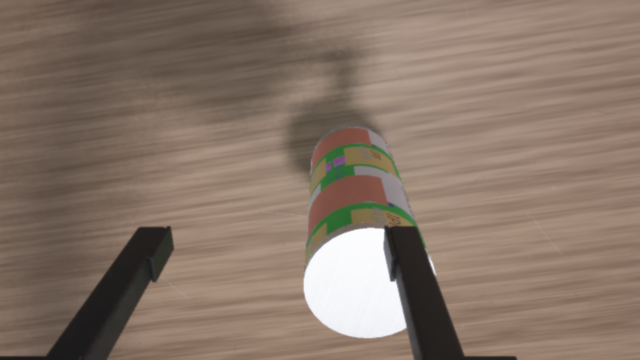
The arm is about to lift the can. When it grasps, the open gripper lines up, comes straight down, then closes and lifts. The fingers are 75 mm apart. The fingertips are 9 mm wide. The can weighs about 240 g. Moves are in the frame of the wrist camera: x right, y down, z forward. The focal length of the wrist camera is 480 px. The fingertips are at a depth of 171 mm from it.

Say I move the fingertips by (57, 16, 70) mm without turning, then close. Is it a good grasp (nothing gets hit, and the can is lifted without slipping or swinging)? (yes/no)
no
